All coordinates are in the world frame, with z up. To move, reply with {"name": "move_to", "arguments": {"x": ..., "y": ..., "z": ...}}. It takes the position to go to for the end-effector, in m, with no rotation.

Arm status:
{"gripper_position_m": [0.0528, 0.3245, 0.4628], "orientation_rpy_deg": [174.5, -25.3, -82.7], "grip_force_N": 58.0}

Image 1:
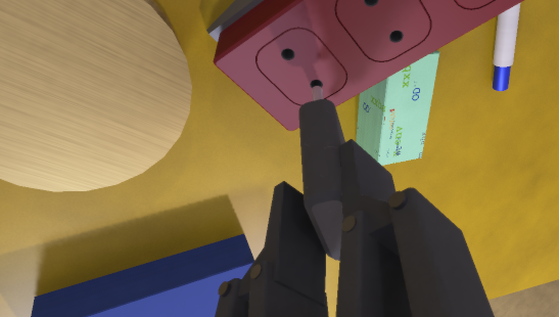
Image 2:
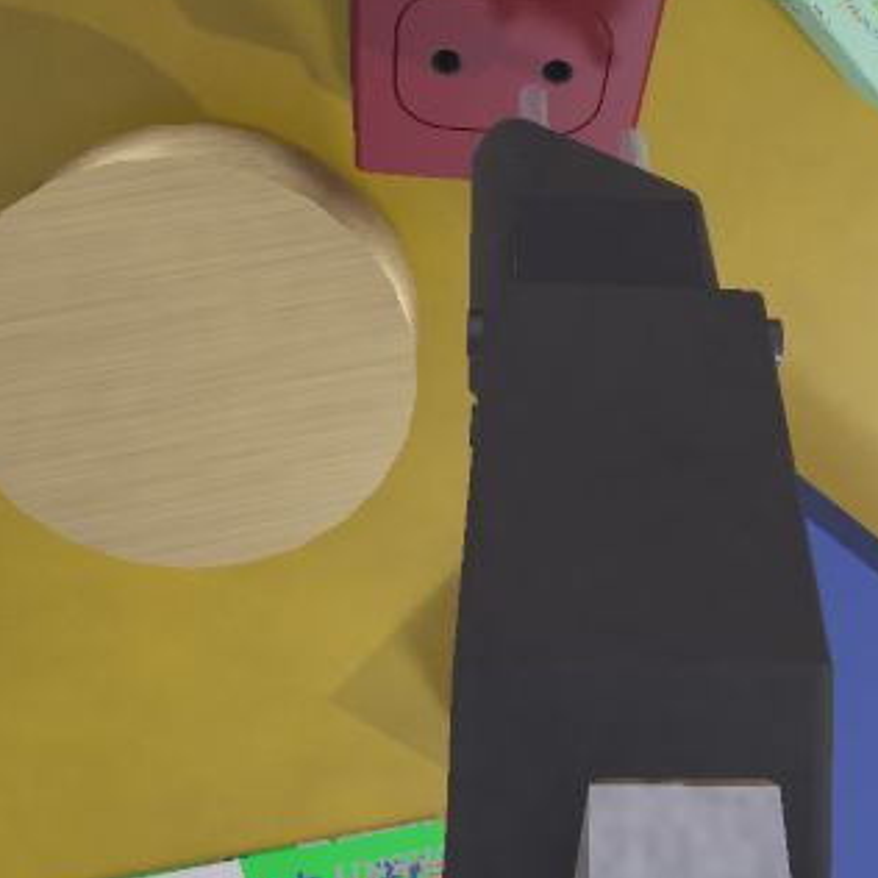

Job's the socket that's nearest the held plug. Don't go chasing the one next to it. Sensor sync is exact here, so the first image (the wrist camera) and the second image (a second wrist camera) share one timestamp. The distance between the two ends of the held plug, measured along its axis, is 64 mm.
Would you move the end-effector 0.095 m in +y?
{"name": "move_to", "arguments": {"x": 0.0528, "y": 0.4195, "z": 0.4628}}
